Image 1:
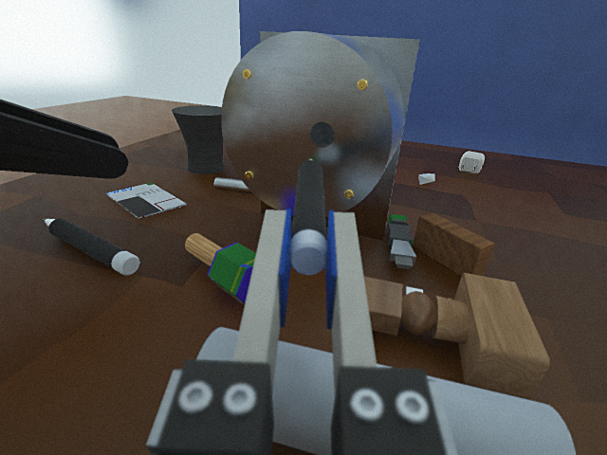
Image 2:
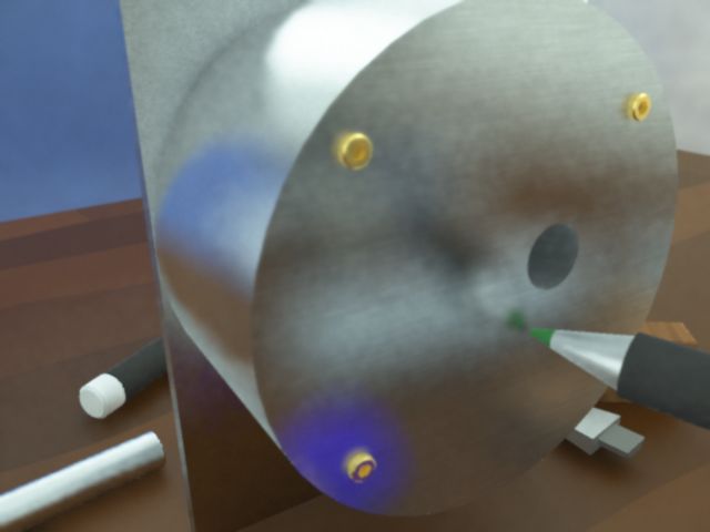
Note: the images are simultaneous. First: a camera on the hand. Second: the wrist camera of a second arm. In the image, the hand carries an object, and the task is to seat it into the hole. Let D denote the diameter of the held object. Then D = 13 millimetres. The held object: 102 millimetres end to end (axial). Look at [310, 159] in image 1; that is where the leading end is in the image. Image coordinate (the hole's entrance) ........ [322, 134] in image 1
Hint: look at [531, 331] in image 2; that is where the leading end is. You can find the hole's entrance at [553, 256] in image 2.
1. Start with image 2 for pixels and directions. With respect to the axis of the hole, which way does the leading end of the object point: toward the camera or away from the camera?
Toward

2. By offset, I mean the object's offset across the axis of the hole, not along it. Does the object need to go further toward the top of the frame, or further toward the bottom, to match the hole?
Further toward the top

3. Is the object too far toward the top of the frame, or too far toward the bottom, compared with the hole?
Too far toward the bottom
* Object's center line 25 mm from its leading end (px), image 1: [310, 175]
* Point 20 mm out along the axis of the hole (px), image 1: [310, 142]
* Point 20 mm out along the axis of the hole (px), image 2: [638, 291]
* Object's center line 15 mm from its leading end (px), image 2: [603, 355]
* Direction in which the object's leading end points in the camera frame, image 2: [-0.78, -0.26, 0.58]
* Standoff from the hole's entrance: 1.0 mm
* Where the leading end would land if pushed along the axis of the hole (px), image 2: [527, 329]
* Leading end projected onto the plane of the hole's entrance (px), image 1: [311, 159]
